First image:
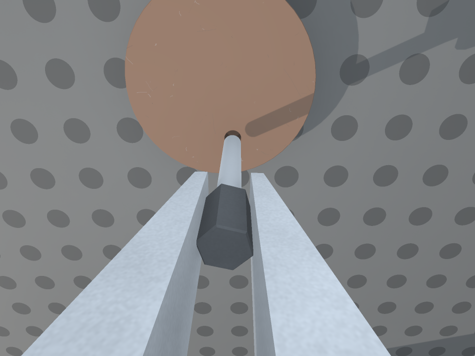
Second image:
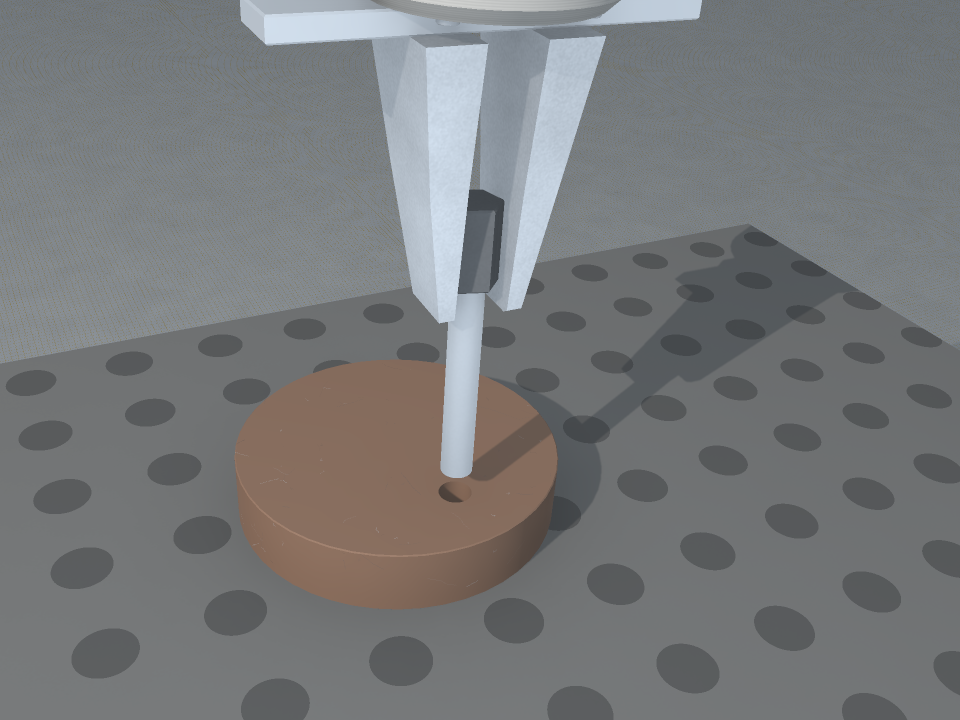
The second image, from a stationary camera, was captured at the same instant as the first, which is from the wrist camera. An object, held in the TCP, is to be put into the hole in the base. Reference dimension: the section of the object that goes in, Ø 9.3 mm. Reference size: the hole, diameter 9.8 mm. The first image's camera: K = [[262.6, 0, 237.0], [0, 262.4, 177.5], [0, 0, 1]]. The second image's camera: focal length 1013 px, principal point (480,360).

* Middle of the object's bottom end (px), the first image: (232,143)
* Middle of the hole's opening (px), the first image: (232,138)
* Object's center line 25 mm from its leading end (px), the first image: (231,161)
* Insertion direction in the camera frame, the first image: [0.01, -0.45, 0.89]
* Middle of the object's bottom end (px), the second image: (456,468)
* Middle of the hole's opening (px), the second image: (455,491)
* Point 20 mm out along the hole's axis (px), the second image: (458,437)
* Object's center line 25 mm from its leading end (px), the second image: (460,397)
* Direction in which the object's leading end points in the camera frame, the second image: [-0.06, 0.85, 0.53]
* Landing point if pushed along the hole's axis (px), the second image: (454,491)
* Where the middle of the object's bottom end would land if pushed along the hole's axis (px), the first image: (232,138)
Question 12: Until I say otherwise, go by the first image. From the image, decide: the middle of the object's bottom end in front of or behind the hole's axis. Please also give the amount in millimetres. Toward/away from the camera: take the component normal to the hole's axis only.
0.2 mm in front
